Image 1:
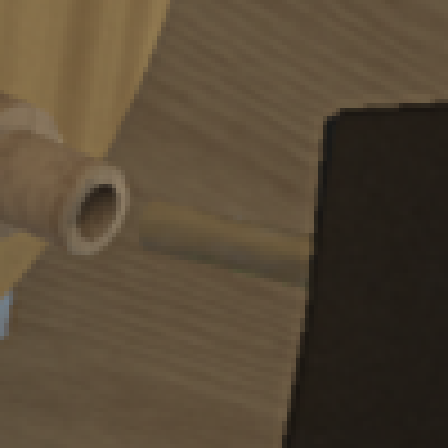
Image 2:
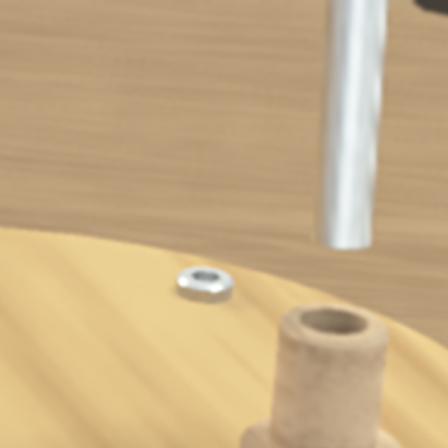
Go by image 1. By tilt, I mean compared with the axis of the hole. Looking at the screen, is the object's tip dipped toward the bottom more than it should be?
Yes
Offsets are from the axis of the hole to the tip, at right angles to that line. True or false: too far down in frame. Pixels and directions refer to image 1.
False
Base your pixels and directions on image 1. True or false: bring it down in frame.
True
